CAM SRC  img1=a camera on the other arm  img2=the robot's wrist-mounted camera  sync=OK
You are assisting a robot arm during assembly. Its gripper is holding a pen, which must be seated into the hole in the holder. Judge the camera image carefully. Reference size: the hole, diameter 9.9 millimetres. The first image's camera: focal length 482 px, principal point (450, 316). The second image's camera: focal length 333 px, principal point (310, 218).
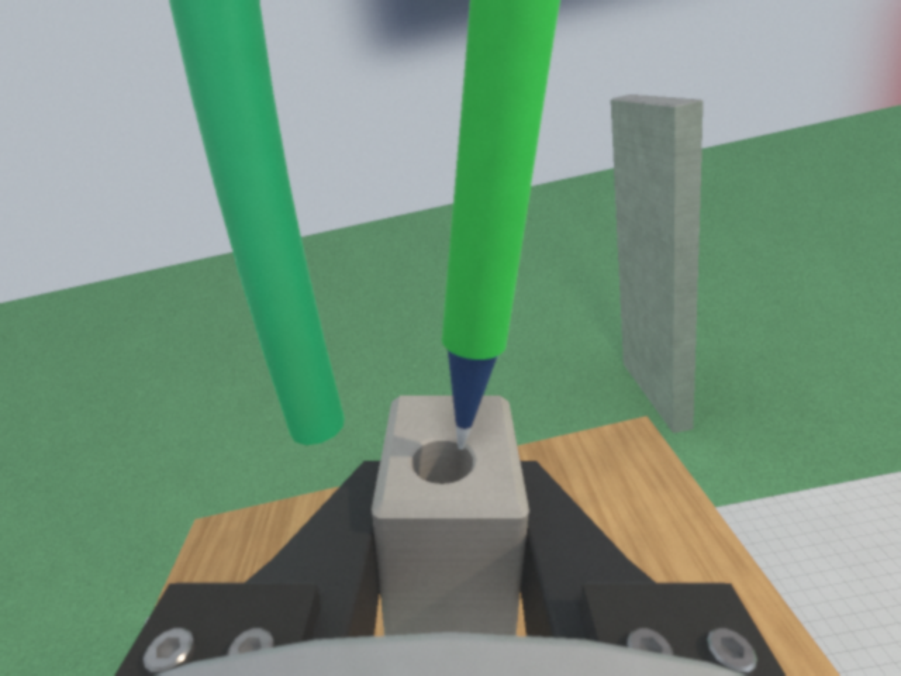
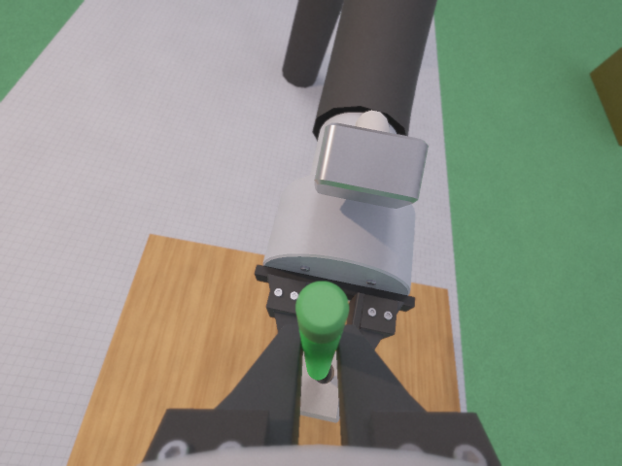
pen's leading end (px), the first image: (461, 447)
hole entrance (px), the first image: (442, 458)
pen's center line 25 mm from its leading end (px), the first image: (477, 307)
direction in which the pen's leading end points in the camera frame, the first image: [-0.08, 0.89, 0.46]
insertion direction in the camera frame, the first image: [0.00, 0.90, 0.43]
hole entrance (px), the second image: (323, 372)
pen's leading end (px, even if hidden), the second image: (317, 372)
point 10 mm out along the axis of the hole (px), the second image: (326, 370)
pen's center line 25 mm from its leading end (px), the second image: (318, 366)
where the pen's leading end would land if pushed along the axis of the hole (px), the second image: (317, 372)
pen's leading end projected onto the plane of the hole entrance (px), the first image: (460, 454)
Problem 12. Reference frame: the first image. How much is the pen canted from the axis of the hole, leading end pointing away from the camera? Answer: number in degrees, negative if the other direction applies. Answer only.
1.6
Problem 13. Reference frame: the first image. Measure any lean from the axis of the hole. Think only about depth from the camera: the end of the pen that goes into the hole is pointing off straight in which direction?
Away from the camera
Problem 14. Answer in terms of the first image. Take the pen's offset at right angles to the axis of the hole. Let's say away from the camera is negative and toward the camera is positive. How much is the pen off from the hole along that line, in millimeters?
-1.0 mm
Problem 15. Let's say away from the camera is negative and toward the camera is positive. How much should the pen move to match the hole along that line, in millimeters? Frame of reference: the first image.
+1.0 mm
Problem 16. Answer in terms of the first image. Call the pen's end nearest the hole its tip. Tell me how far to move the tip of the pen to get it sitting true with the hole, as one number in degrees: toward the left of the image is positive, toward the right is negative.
-4.7°
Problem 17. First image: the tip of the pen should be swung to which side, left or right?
right
